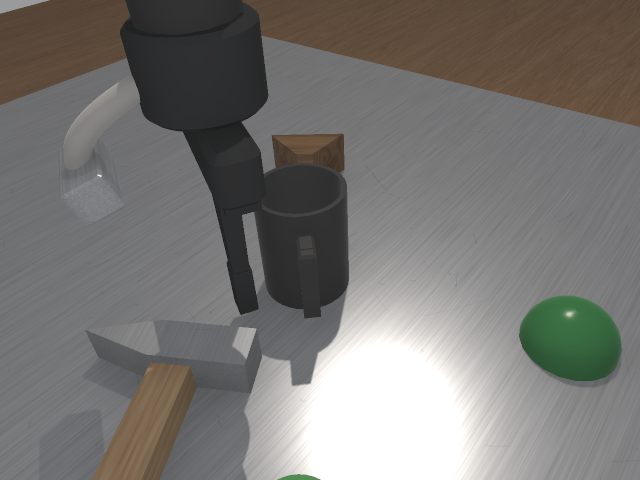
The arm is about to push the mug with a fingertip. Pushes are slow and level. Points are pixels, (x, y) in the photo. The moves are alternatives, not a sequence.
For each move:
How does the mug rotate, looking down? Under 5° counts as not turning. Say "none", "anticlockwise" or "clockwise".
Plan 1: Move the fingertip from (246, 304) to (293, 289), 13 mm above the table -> anticlockwise
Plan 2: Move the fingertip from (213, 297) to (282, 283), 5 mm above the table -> none
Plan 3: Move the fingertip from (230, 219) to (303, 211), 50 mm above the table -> clockwise
